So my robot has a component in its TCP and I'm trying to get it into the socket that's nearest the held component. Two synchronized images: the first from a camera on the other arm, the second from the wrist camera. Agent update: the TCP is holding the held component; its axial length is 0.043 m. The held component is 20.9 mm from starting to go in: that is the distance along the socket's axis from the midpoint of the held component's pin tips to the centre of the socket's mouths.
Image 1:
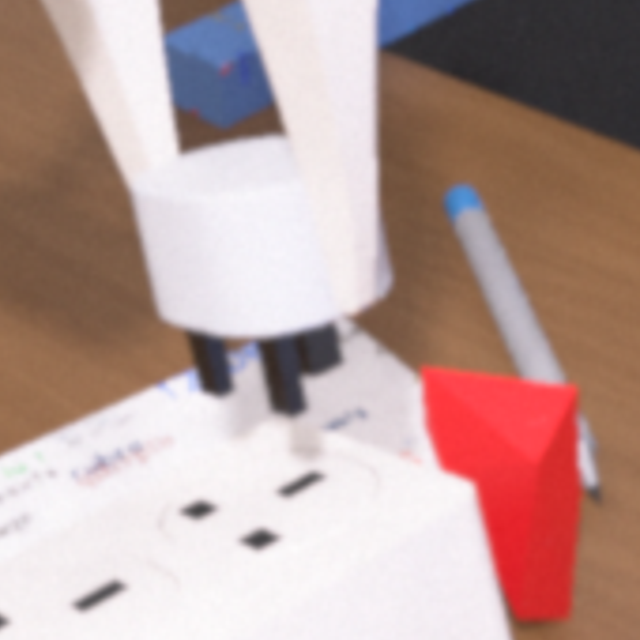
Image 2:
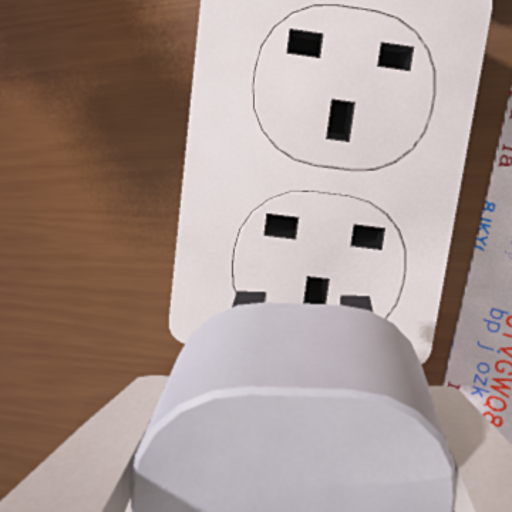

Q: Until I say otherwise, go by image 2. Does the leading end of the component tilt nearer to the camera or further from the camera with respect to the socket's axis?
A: nearer
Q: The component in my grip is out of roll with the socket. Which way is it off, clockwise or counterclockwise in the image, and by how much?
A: Counterclockwise, by 5°.
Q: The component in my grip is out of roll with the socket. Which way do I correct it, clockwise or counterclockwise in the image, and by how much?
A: Clockwise, by 5°.
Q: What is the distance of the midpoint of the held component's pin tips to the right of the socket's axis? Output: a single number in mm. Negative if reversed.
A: -4.7
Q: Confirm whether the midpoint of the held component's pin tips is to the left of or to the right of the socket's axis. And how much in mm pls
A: left, 4.7 mm
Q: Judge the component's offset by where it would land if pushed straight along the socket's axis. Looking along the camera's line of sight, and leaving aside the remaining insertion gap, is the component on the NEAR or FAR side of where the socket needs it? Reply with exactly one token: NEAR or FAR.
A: FAR
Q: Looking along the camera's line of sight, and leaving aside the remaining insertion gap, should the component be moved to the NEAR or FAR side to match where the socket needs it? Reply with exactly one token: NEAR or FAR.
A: NEAR
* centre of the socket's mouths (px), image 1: (269, 501)
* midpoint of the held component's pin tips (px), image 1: (292, 385)
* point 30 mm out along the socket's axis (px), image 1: (228, 360)
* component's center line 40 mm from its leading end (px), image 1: (250, 181)
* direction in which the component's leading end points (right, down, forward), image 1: [0.17, 0.94, 0.31]
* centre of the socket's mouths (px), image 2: (319, 267)
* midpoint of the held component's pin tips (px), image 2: (301, 340)
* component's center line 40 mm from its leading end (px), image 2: (295, 487)
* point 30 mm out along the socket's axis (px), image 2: (323, 317)
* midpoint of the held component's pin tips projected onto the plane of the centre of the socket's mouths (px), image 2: (302, 302)
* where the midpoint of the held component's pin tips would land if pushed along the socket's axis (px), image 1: (319, 482)
